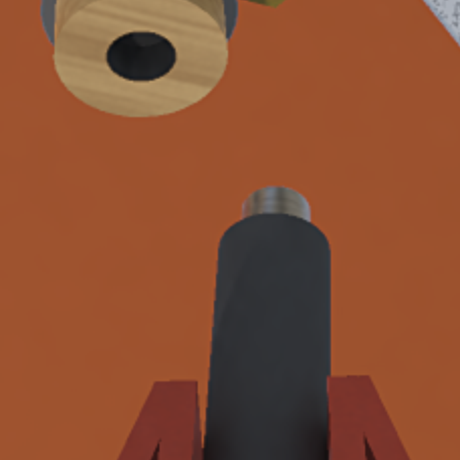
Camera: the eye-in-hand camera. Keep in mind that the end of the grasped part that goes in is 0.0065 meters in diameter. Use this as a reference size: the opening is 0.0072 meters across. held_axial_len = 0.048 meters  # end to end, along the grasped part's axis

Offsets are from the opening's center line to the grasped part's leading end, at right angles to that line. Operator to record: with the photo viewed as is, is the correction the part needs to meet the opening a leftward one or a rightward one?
Leftward
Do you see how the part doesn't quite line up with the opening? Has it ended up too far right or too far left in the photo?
It's ended up too far right.
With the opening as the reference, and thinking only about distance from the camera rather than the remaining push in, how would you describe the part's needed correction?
Closer to the camera
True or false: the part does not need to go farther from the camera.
True
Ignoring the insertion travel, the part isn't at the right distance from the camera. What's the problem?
It's too far from the camera.
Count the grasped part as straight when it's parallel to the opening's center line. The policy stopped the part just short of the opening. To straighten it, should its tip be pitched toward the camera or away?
Its tip should be pitched toward the camera.
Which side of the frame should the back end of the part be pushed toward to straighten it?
Right
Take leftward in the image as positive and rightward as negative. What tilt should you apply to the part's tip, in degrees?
6°
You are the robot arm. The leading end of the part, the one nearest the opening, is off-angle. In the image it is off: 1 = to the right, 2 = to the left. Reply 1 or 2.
1
